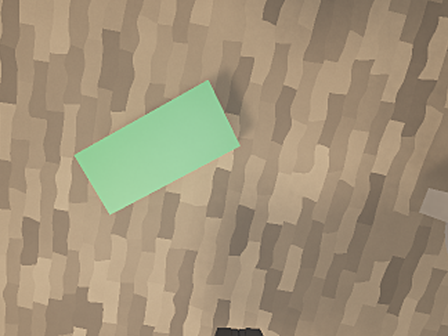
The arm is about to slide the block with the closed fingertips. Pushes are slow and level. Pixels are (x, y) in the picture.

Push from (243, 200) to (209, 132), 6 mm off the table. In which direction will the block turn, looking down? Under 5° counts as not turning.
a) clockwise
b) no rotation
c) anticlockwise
c
